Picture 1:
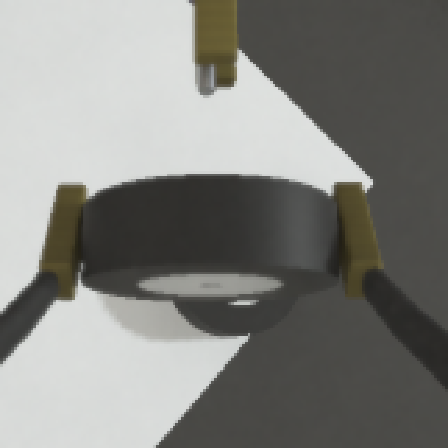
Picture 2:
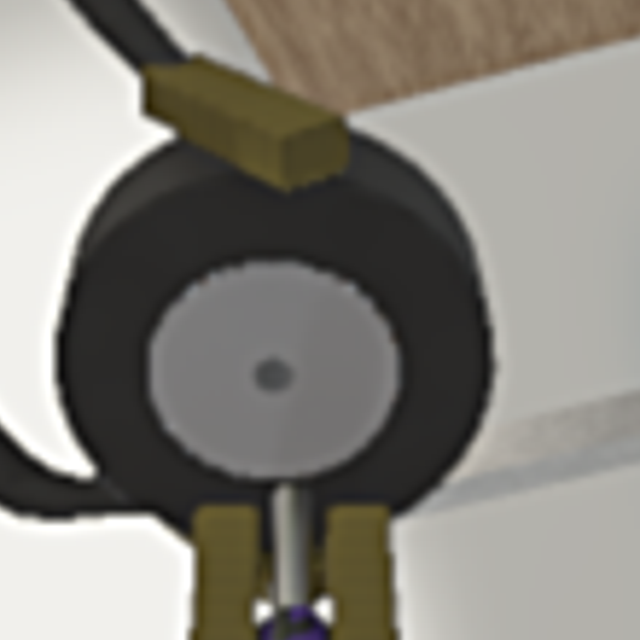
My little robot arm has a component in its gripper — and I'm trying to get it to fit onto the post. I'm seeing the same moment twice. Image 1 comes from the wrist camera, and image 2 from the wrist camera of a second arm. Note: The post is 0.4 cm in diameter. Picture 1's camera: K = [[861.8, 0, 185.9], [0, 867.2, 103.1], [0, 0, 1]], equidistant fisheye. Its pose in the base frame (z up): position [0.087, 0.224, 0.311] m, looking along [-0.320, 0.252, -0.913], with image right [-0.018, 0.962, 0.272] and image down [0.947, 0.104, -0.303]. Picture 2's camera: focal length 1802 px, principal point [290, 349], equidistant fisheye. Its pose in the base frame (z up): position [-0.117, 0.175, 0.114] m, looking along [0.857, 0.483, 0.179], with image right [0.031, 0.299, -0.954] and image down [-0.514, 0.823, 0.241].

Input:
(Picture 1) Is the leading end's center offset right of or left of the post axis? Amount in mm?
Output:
0.6 mm right
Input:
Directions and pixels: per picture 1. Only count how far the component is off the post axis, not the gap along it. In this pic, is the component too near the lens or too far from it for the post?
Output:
Too near
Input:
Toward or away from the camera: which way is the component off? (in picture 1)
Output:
Toward the camera
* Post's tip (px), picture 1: [206, 94]
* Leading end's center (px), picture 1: [209, 206]
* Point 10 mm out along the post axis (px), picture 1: [206, 140]
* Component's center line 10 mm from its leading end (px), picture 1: [210, 257]
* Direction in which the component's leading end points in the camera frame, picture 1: [0.00, -0.94, 0.35]
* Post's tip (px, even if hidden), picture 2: [293, 497]
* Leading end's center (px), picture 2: [273, 375]
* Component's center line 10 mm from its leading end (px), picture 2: [274, 331]
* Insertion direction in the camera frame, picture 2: [0.00, 0.50, -0.87]
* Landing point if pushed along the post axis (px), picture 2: [271, 502]
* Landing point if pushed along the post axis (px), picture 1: [209, 90]
